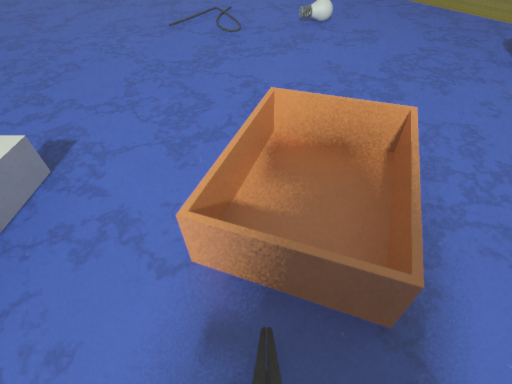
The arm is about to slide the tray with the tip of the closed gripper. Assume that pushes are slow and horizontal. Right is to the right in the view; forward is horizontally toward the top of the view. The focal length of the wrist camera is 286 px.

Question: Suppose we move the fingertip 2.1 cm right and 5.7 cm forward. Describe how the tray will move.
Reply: It slides along with almost no turn.
